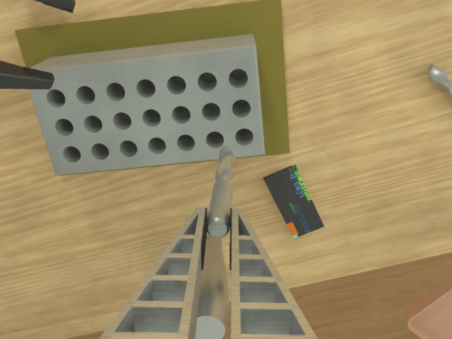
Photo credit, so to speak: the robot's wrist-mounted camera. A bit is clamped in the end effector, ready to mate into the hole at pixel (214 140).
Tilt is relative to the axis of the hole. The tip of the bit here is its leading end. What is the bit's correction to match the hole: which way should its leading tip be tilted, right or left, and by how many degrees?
Left, 2.3 degrees
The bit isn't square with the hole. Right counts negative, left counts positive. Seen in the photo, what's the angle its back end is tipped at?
2.3°
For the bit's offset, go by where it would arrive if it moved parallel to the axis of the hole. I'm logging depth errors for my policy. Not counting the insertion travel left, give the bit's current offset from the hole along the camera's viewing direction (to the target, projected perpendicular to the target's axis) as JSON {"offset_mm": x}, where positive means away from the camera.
{"offset_mm": -3.4}
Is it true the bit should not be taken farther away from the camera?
No
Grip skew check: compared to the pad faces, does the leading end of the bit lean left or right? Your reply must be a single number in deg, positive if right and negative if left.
+2.3
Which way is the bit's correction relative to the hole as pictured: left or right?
Left
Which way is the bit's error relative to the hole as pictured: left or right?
Right
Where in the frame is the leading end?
x=228, y=152
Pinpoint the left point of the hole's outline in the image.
x=205, y=139
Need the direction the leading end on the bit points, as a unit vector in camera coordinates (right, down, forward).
[0.06, -0.42, 0.91]
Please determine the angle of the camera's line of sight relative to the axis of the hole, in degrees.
21.1°
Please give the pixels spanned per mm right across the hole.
1.4
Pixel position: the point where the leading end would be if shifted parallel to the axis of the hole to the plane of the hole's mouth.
x=228, y=136
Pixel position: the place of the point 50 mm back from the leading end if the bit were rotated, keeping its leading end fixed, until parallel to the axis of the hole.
x=226, y=187
